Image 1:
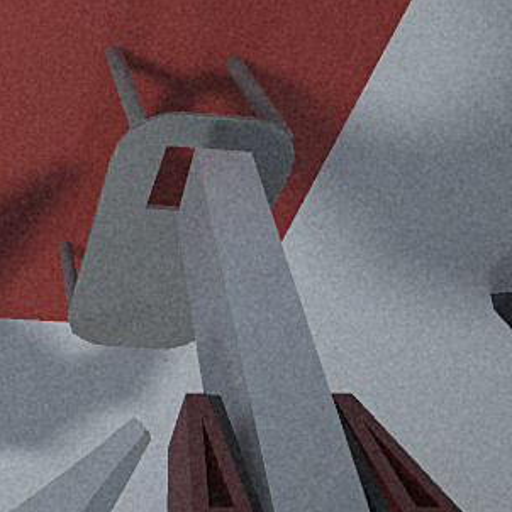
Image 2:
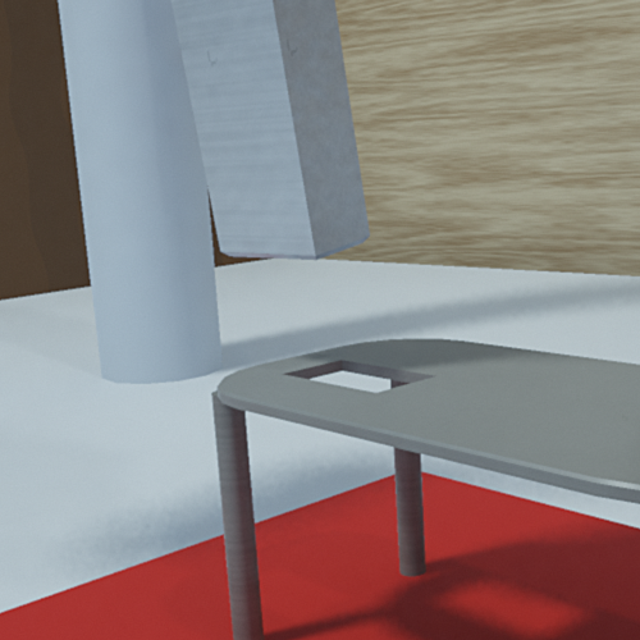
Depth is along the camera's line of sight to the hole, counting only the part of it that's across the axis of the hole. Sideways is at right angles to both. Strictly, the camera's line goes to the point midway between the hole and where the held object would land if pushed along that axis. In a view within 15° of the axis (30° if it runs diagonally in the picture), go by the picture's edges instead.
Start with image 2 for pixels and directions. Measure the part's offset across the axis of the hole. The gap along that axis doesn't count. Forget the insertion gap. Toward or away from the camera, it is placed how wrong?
Too far away from the camera
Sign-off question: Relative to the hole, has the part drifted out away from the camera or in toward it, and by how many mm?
Out away from the camera, 10 mm
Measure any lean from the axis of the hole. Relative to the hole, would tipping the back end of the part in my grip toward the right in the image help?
Yes
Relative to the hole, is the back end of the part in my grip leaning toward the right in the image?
No
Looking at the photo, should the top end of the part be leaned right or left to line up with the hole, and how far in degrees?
Right, 6°
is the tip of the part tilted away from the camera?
yes
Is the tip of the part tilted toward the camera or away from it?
away
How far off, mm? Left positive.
8 mm
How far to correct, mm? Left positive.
-8 mm
